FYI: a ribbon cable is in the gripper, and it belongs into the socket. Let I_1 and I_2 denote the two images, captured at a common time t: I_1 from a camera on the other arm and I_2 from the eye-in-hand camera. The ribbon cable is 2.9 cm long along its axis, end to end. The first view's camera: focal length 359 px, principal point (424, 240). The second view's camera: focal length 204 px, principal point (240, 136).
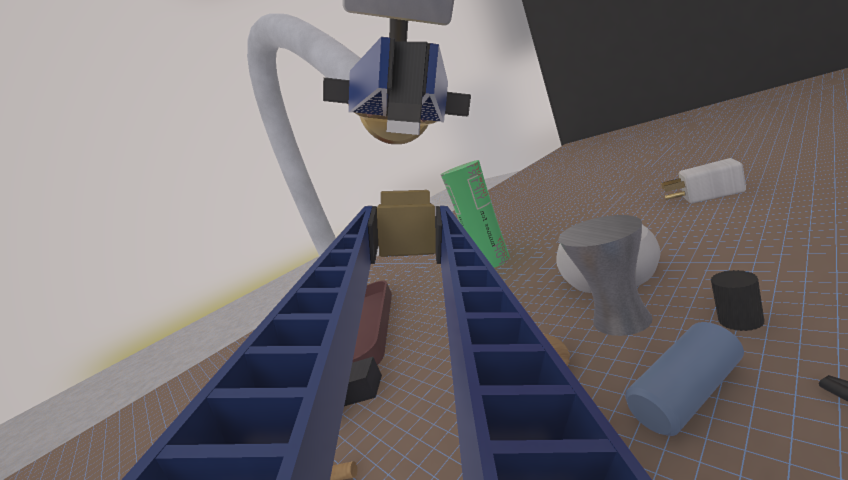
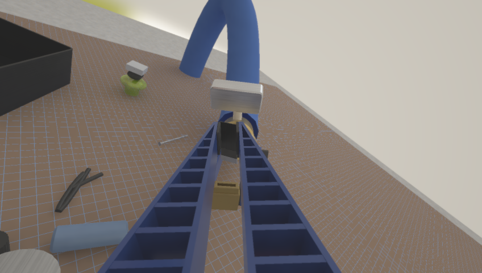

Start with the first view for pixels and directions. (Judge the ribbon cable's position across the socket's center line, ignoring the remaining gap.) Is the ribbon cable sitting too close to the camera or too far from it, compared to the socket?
Too close

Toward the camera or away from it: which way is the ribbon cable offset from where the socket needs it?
Toward

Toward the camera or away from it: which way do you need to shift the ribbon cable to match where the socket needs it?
Away

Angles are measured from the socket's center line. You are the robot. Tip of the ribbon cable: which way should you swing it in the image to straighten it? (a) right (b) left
a

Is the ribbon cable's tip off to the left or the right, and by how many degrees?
The left, 7°

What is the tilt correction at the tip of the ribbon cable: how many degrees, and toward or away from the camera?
6° toward the camera

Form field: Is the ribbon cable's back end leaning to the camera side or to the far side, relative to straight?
The back end leans 6° to the camera side.
